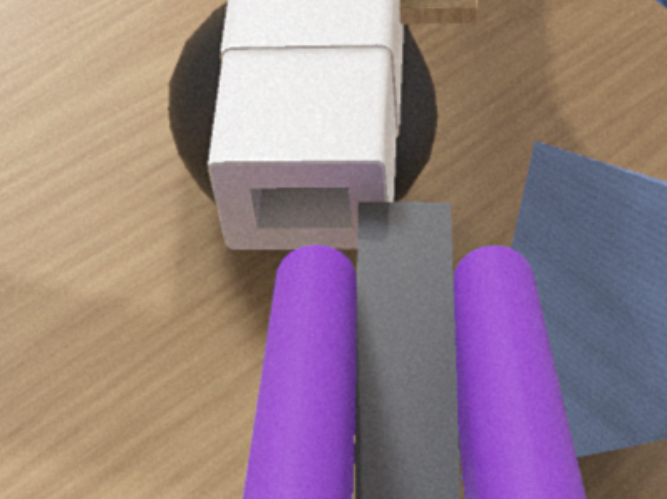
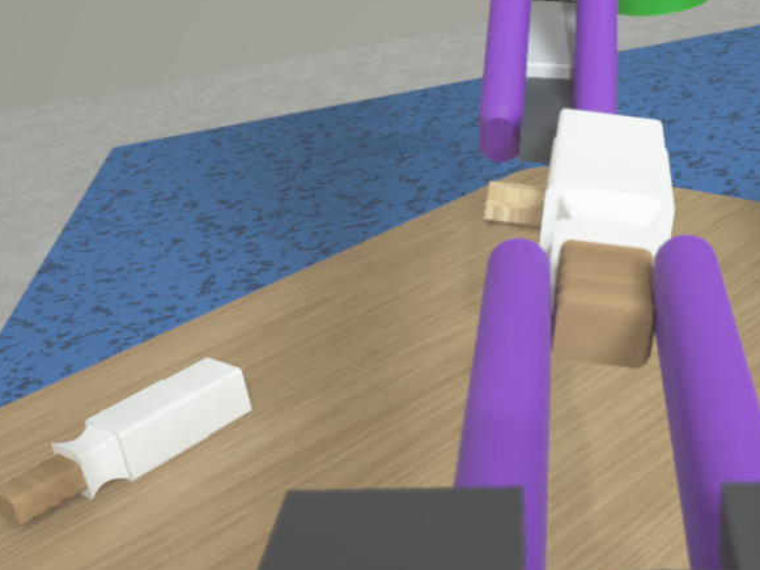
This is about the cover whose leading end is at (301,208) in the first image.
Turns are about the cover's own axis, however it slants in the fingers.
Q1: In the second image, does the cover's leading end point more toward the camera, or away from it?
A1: away

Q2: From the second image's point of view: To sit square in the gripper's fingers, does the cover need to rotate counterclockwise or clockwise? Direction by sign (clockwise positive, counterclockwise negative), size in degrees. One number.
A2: -8.1

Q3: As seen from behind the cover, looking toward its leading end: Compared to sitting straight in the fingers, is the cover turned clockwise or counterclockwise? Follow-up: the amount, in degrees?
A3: clockwise, 8.1°

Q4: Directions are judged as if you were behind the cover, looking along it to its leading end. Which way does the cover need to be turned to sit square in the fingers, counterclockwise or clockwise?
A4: counterclockwise

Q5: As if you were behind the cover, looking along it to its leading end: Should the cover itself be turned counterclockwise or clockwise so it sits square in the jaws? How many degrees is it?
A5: counterclockwise, 8.1°
